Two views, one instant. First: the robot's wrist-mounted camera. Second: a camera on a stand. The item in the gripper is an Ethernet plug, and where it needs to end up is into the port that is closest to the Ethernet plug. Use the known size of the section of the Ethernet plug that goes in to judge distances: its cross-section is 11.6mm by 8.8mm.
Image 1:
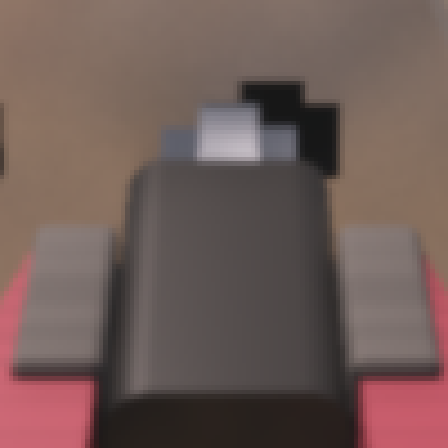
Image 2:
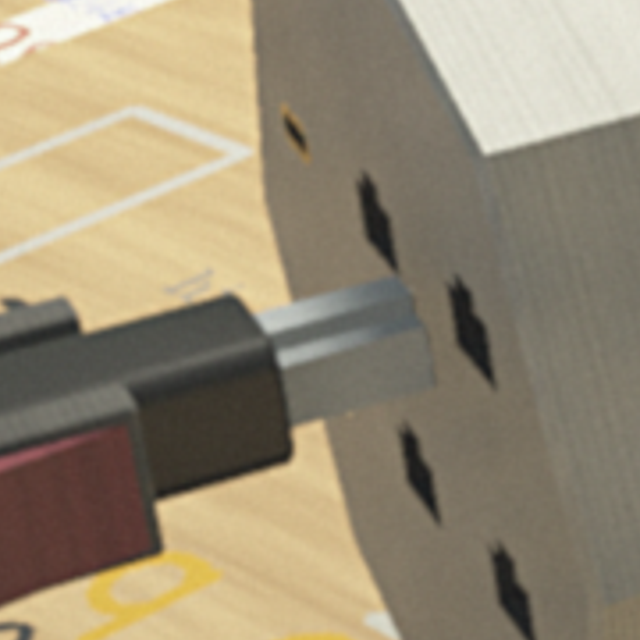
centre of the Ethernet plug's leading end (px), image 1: (228, 161)
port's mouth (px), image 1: (271, 141)
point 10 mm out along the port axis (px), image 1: (273, 185)
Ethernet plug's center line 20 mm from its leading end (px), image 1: (228, 259)
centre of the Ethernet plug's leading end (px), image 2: (413, 333)
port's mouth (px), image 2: (471, 335)
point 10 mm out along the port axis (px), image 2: (373, 363)
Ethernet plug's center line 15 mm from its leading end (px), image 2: (266, 375)
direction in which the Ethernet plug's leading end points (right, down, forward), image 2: [0.91, -0.25, 0.33]
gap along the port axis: 4.7 mm
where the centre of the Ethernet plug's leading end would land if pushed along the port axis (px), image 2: (458, 321)
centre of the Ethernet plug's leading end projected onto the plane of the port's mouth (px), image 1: (228, 141)
